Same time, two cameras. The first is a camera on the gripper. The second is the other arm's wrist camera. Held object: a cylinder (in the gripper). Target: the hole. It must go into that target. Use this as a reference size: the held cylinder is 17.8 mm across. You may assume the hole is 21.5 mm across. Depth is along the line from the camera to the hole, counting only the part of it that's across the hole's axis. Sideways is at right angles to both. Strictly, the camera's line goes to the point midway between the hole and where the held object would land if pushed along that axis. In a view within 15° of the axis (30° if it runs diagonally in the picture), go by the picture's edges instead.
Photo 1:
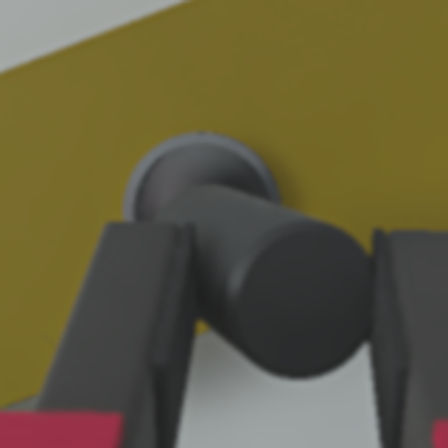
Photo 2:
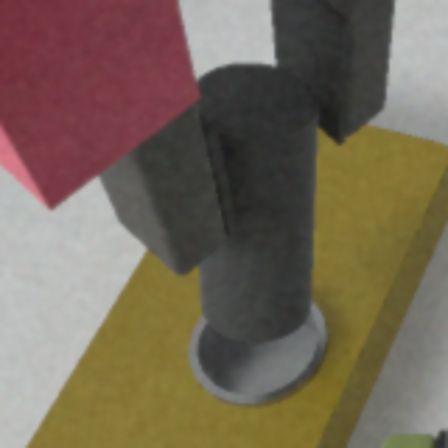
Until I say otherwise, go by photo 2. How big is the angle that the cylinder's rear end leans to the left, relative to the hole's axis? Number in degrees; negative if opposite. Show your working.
Tip at (257, 307)
30 mm back along its center line: (255, 169)
If it were straight, that would be at (201, 202)
The difference has a component of 63.6 px to the right
At about 7.02 px/mm, that's 63.6 / 7.02 = 9.1 mm
Its rear end leans asin(9.1 / 30) = 18° that way, so its tip points to the left
=> -18
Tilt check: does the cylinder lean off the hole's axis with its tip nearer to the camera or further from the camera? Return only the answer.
nearer
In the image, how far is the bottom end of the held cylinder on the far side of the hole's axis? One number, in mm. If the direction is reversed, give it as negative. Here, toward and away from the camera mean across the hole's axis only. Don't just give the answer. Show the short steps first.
Tip at (257, 307), hole at (258, 341)
Gap along the axis ≈ 13.6 mm
Pushed straight in, it lands at (277, 345)
Its miss has a component of 12.0 px nearer to the camera
Scale that way ≈ 4.71 px/mm
Offset = 12.0 / 4.71 = 2.5 mm
=> -2.5
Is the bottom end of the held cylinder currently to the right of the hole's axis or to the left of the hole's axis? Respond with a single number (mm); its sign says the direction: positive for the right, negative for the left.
2.6
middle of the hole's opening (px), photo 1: (202, 213)
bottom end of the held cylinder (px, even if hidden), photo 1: (207, 246)
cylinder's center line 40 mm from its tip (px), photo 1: (298, 297)
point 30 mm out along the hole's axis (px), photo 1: (185, 238)
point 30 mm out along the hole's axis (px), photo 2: (207, 250)
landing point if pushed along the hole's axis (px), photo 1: (213, 234)
